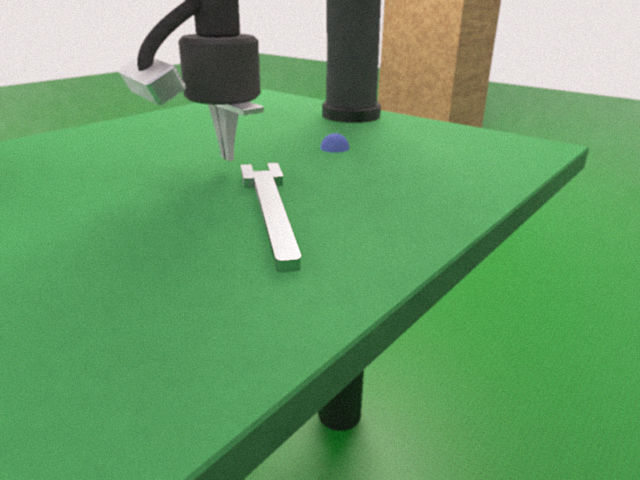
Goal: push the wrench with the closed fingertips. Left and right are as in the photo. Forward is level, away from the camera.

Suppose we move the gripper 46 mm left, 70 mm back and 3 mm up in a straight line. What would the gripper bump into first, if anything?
Nothing
